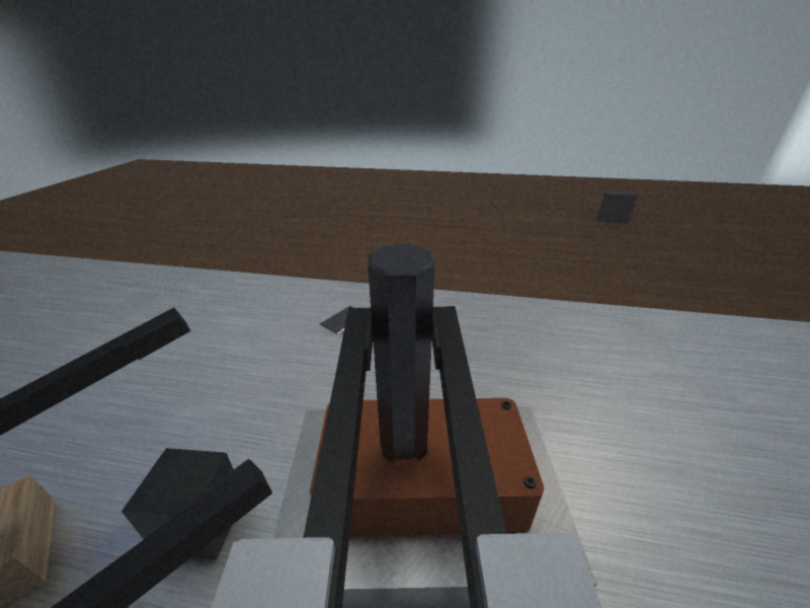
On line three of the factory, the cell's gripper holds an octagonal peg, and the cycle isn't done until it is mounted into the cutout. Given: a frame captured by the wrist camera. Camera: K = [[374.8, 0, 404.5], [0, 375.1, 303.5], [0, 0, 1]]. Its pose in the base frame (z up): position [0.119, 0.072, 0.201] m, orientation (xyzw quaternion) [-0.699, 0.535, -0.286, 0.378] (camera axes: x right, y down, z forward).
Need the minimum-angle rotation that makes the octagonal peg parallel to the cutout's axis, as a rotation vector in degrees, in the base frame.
[0, 0, 0]
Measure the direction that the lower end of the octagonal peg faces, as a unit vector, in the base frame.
[0.00, 0.00, -1.00]
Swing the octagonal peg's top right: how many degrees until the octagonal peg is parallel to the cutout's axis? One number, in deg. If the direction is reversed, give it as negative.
0
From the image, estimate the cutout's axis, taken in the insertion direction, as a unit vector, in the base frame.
[0.00, 0.00, -1.00]
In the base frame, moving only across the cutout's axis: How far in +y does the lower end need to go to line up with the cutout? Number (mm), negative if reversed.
0.7
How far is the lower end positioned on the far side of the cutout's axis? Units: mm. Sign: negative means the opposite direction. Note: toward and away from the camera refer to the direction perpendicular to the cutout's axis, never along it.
-3.3
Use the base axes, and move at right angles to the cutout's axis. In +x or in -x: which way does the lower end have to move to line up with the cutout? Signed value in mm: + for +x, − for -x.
3.3
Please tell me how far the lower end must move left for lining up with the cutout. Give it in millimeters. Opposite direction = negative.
-0.2
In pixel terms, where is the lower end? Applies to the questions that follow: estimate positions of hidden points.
[403, 440]
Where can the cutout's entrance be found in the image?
[404, 445]
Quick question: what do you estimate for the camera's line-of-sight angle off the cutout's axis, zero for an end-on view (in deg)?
36°
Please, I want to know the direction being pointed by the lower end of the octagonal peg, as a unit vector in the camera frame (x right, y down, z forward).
[0.01, 0.83, 0.55]
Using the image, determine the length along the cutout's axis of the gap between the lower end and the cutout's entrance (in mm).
8.1 mm
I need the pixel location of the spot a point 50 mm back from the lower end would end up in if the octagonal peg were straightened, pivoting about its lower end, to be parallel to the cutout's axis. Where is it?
[402, 353]
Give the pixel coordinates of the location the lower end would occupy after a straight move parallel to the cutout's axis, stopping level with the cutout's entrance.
[403, 451]
